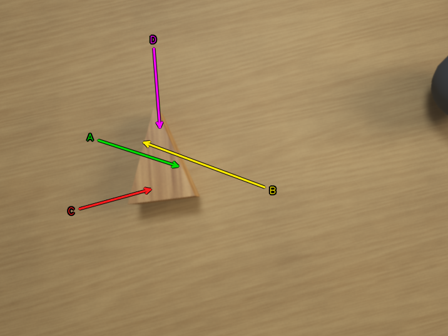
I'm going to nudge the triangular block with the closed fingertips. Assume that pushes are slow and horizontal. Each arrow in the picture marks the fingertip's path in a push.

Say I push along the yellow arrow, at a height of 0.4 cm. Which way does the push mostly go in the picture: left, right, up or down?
left

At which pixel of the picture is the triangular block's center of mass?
(163, 169)

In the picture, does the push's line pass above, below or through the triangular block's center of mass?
Above it

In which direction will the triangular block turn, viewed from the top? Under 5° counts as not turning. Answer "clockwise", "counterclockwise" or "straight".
counterclockwise
